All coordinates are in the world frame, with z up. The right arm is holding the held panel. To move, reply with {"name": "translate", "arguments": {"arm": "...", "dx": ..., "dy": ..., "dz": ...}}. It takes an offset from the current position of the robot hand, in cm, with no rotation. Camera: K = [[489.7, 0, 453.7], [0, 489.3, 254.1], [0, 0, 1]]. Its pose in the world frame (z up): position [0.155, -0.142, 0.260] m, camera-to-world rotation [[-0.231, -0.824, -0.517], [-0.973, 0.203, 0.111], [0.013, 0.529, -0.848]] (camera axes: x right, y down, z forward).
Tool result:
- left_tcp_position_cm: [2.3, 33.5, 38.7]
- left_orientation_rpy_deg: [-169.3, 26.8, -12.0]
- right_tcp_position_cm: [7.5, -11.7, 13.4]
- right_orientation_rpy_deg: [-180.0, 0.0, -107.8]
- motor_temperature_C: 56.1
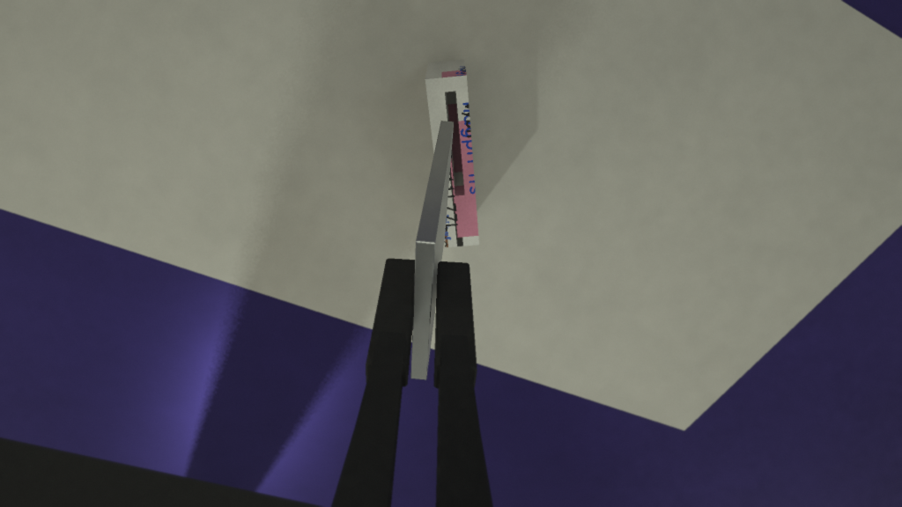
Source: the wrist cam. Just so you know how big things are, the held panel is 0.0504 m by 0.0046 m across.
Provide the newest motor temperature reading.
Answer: 56.1 C
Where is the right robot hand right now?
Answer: [7.5, -11.7, 13.4]
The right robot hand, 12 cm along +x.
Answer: {"name": "translate", "arguments": {"arm": "right", "dx": 12.0, "dy": 0.0, "dz": 0.0}}
